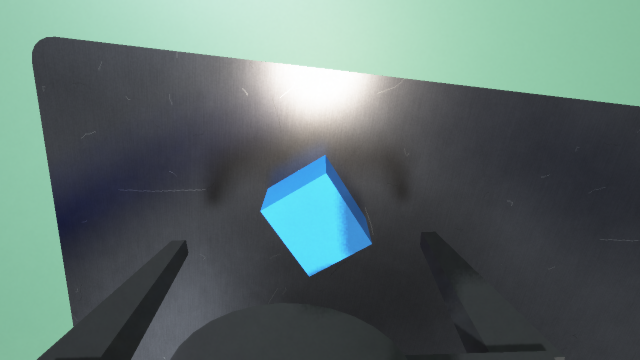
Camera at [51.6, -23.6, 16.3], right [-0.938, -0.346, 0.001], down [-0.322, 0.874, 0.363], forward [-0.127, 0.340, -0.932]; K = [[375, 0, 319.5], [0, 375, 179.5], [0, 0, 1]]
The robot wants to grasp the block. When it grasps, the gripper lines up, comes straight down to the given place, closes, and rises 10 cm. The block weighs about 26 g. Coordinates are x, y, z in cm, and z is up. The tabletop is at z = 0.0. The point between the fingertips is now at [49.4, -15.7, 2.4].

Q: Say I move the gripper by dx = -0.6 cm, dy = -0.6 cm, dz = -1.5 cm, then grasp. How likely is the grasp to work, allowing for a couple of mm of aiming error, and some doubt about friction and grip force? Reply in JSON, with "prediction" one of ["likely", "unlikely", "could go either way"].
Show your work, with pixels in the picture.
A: Open fingertips: [213, 222] and [429, 214]
Their height above the table: 0.9 cm
Way in: clear.
The fingers overlap it by 1.5 cm from their tips.
Width at the pads: 4.0 cm
Once gripped, the pads press on it about 20° from head-on.
Weight: about 26 g
Center of mass: [317, 214], 0.3 cm horizontally from the middle of where it's gripped
The pads can hold that.
Answer: {"prediction": "likely"}

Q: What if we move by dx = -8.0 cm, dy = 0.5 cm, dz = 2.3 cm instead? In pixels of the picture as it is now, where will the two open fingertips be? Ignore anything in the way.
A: [362, 348] and [613, 341]
